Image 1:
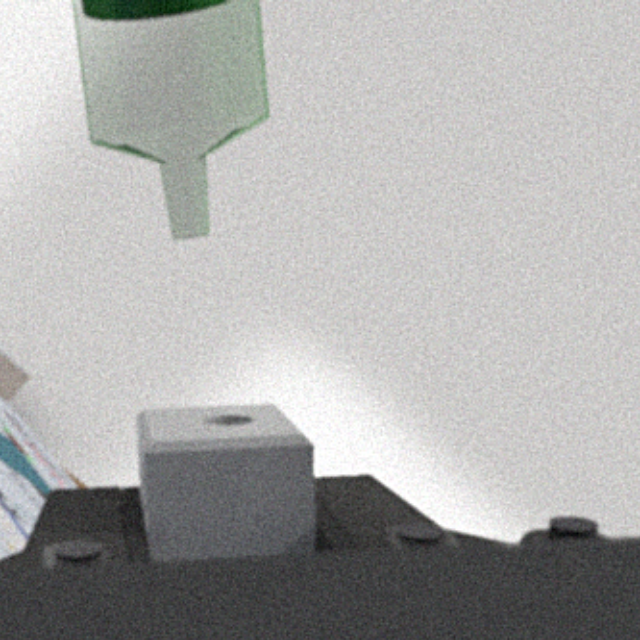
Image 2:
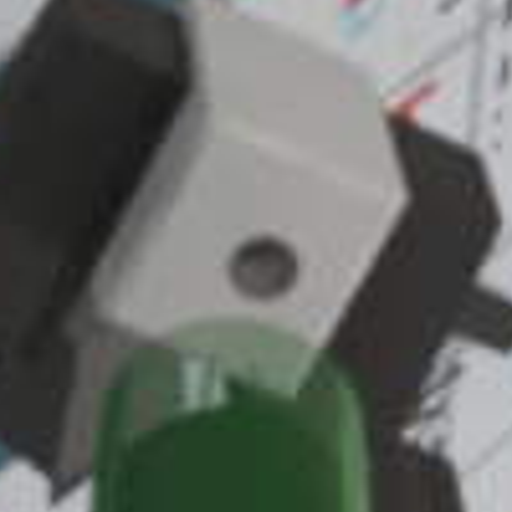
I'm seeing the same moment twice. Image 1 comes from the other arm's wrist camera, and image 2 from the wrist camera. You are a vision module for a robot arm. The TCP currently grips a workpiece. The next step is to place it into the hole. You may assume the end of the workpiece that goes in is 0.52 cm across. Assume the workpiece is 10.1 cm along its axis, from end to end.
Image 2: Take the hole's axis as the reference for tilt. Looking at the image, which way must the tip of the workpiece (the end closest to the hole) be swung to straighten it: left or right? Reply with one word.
left

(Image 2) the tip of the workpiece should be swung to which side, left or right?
left

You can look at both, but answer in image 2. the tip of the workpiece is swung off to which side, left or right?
right

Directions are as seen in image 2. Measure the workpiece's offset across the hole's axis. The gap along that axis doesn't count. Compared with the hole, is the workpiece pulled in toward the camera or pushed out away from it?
Pulled in

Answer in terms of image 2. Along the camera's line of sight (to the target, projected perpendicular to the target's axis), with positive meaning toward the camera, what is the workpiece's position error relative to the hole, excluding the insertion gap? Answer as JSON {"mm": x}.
{"mm": 1.4}

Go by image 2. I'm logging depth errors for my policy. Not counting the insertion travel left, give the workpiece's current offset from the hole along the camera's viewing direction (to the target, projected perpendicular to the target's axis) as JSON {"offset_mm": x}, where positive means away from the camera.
{"offset_mm": -1.4}

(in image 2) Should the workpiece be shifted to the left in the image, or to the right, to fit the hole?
It should be shifted to the right.

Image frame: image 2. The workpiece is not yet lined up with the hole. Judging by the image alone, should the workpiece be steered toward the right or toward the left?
Toward the right

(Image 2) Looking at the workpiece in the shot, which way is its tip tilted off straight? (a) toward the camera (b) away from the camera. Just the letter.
b

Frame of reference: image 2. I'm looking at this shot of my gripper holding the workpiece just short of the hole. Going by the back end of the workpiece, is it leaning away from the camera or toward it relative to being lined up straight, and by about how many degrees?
Toward the camera, 3°
